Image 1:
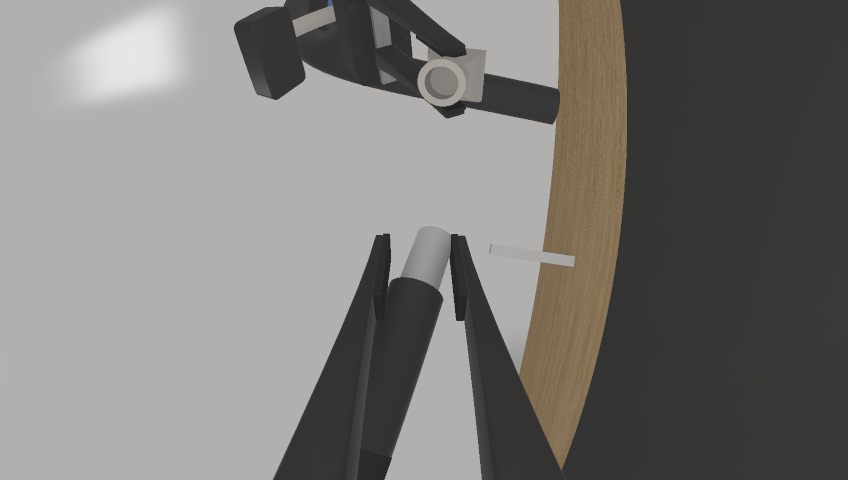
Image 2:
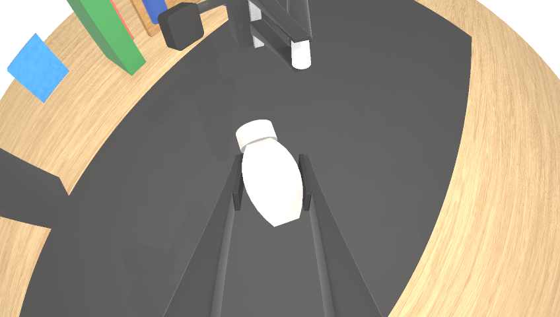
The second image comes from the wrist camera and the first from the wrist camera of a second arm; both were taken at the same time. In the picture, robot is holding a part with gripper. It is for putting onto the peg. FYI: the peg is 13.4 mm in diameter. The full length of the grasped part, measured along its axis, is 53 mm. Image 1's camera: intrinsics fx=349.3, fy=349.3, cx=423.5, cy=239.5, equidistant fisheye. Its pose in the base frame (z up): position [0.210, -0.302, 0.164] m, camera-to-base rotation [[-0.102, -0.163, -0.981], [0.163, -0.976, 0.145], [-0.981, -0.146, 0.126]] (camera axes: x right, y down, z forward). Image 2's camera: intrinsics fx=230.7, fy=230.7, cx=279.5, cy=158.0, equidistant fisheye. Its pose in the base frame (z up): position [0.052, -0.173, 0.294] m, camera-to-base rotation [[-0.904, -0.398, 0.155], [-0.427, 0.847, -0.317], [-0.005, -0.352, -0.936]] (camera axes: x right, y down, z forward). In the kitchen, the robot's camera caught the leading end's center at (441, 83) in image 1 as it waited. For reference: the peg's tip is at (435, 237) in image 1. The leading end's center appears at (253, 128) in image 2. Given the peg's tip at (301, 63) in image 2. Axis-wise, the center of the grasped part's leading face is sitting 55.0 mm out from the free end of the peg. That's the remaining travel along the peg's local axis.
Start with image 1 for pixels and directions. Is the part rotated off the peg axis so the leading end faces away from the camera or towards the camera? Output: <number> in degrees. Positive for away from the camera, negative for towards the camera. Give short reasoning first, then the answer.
Leading end at (441, 83)
50 mm back along its center line: (462, 68)
If it were straight, that would be at (466, 39)
The difference has a component of 26.0 px away from the camera
At about 1.61 px/mm, that's 26.0 / 1.61 = 16.1 mm
Its back end leans asin(16.1 / 50) = 19° that way, so its leading end points towards the camera
=> -19
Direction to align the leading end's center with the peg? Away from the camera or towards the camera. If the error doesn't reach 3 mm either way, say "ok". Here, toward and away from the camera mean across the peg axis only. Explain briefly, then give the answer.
Image 1: leading end at (441, 83), peg at (435, 237)
Image 2: leading end at (253, 128), peg at (301, 63)
Let g be the gap along the axis, d the offset away from image 1's camera, and s the offset to the right in image 1
s ≈ -21.0 mm
In image 1 it looks 60.4 mm out along the axis: 0.84 g - 0.54 d - 0.05 s = 60.4
In image 2 it looks -27.6 mm across the axis (right is positive): 0.98 d + 0.18 s = -27.6
Solving: g = 55.0 mm, d = -24.3 mm
=> away
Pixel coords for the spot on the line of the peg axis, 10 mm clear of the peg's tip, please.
(443, 216)
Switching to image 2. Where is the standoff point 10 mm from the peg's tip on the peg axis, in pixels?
(302, 75)
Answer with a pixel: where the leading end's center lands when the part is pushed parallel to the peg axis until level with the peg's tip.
(258, 51)
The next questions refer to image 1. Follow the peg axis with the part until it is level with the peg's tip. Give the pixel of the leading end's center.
(393, 172)
